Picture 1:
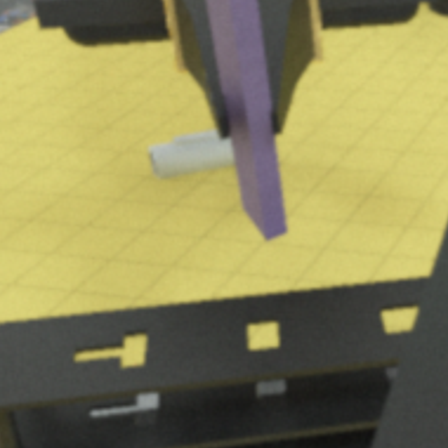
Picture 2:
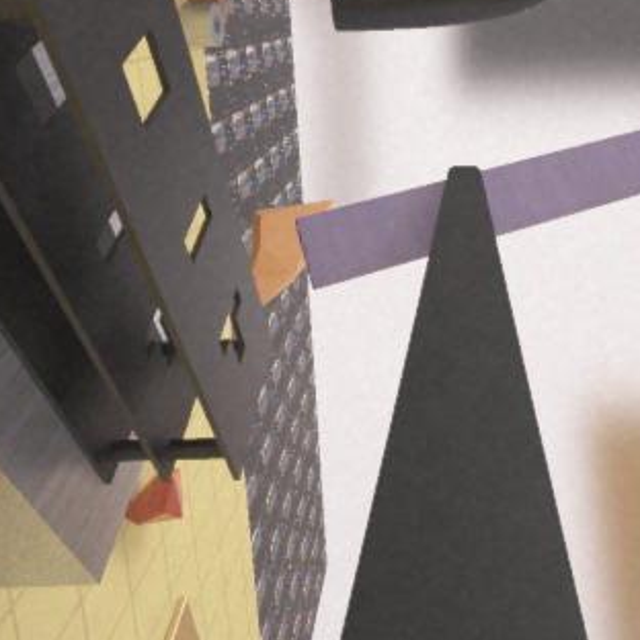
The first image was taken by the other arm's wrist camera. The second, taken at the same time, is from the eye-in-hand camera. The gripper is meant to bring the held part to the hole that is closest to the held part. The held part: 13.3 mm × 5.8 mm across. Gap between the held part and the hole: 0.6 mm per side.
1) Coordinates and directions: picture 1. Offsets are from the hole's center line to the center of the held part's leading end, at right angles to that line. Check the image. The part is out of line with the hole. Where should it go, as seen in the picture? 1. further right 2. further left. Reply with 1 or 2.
2

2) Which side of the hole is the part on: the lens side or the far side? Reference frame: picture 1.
the far side

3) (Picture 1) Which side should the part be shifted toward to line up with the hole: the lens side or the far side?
the lens side

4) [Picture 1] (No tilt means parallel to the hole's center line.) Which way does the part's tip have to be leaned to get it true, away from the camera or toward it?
Toward

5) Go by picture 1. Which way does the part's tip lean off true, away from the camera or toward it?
Away

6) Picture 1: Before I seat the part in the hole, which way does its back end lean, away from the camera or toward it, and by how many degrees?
Toward the camera, by 20.6 degrees.

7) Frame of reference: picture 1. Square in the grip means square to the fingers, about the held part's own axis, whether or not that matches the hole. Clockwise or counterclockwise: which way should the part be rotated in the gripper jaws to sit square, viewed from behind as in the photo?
Clockwise

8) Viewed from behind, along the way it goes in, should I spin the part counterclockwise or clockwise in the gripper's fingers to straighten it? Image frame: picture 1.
clockwise

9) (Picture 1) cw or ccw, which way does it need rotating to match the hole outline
cw

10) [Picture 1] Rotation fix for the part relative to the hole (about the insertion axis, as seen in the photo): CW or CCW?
CW
